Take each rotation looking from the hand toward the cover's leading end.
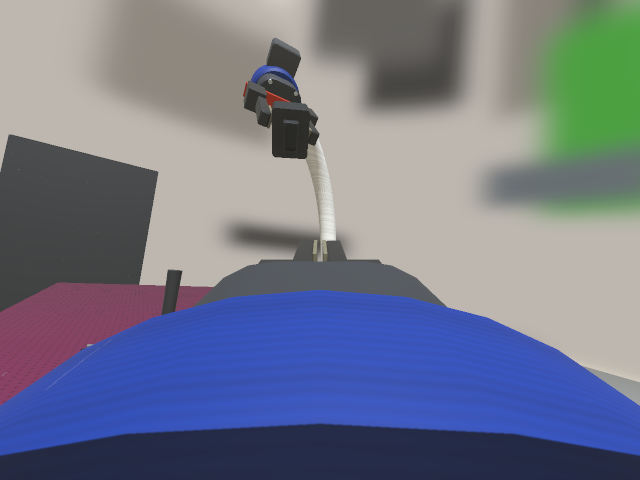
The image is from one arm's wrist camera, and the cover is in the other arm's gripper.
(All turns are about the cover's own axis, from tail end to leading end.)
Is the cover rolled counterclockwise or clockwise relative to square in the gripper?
Clockwise
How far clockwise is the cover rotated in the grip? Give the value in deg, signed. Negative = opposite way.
+19
